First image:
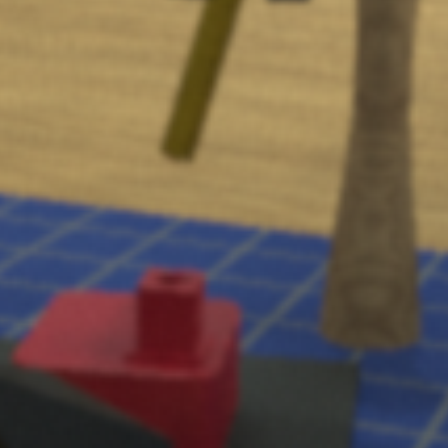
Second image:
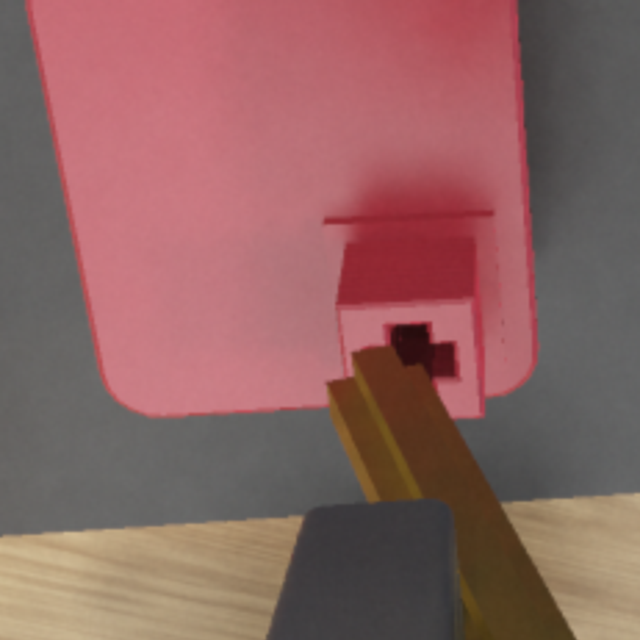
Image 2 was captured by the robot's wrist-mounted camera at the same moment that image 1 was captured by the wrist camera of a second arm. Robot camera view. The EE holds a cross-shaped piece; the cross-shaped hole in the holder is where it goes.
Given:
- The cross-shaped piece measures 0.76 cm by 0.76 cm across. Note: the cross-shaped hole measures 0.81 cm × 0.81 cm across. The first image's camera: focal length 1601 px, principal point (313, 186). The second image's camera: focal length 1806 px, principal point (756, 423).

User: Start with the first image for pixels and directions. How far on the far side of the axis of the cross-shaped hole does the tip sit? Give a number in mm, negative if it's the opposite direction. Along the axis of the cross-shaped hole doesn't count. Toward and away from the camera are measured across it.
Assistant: 10.6

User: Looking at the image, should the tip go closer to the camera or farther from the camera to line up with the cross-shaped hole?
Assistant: Closer

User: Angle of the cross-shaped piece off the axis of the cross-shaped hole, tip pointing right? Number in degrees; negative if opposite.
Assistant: -15

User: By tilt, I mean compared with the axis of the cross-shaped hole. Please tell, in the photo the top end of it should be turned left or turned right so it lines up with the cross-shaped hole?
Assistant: left

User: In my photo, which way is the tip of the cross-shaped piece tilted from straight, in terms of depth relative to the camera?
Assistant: Away from the camera

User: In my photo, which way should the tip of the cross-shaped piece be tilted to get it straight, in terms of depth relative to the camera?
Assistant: Toward the camera

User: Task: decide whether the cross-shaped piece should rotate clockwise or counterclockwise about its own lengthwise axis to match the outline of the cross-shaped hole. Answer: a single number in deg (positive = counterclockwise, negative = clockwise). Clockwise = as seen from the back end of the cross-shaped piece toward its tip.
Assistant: 0

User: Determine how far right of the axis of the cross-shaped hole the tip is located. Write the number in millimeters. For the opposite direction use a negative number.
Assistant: 0.5

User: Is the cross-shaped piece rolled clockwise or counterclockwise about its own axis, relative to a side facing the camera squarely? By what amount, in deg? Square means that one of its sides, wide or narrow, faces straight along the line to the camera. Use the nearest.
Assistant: Hard to tell from this view: probably between 43 degrees clockwise and 12 degrees counterclockwise. A closer look or another angle would help.
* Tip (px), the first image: (176, 156)
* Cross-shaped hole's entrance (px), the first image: (171, 278)
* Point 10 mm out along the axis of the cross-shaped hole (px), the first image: (172, 233)
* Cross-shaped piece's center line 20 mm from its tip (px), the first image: (202, 71)
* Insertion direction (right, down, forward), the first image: [-0.04, 0.97, 0.26]
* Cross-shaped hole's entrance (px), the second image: (411, 364)
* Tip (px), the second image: (375, 388)
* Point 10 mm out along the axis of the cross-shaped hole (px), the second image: (407, 415)
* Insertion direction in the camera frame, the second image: [-0.13, -0.49, 0.86]
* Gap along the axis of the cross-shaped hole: 24.4 mm
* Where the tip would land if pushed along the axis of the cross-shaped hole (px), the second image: (388, 263)
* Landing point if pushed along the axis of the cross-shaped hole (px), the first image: (174, 263)
